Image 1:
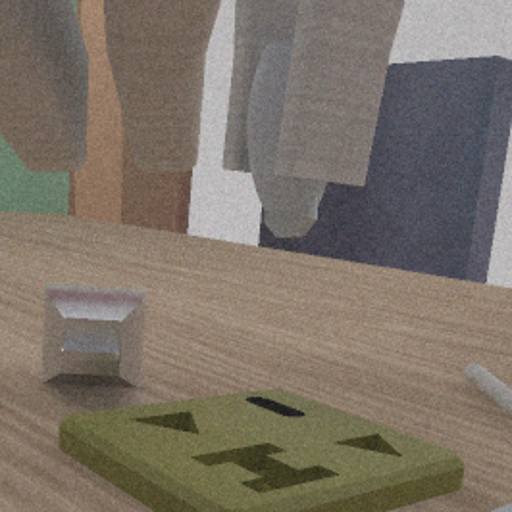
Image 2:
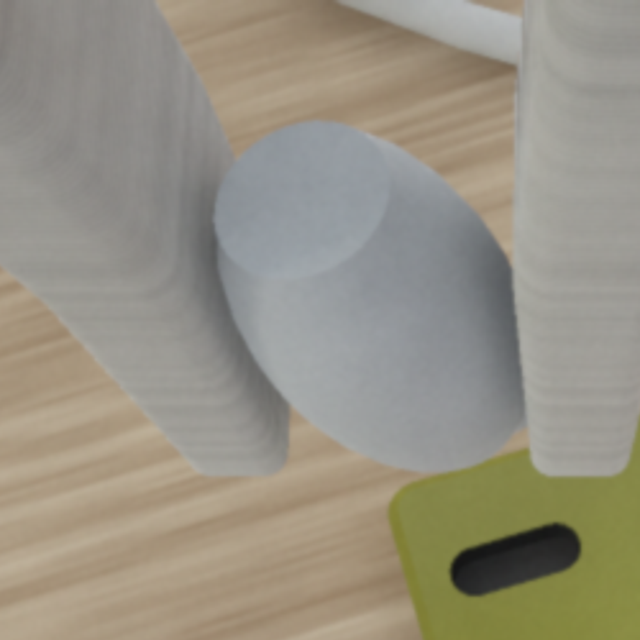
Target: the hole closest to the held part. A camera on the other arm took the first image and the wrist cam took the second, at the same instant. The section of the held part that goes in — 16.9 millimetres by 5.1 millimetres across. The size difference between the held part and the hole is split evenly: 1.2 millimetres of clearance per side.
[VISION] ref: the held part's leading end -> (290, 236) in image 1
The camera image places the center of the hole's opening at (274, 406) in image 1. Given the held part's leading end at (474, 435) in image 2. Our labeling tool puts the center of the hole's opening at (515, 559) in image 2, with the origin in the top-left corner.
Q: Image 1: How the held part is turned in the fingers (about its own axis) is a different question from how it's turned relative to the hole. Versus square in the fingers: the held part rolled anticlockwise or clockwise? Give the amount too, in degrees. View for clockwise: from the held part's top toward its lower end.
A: Anticlockwise, 14°
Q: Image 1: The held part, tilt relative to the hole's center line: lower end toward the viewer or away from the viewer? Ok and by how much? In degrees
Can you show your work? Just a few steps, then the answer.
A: If it were straight, the held part would be seen about 87° from end-on
It's seen about 94° from end-on
Its top leans 94 - 87 = 7° away from the viewer, so its lower end points toward the viewer
So: Toward, 7°
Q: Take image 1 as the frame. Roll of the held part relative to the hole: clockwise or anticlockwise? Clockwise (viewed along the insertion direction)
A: Clockwise
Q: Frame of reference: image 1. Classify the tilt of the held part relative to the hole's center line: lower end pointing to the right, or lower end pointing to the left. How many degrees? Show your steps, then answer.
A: Lower end at (290, 236)
30 mm back along its center line: (290, 113)
If it were straight, that would be at (303, 111)
The difference has a component of 12.8 px to the left
At about 4.15 px/mm, that's 12.8 / 4.15 = 3.1 mm
Its top leans asin(3.1 / 30) = 6° that way, so its lower end points to the right
So: Right, 6°
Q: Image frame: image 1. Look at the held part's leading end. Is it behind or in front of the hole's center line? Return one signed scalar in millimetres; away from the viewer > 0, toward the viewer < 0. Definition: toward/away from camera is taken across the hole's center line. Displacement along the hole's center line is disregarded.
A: 0.5
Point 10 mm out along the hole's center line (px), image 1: (278, 369)
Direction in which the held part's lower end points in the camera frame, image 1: [0.01, 1.00, 0.09]
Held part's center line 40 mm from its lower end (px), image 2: (331, 241)
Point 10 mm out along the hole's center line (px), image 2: (509, 536)
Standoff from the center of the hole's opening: 43.7 mm
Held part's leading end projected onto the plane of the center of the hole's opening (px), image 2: (510, 561)
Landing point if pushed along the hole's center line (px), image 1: (272, 405)
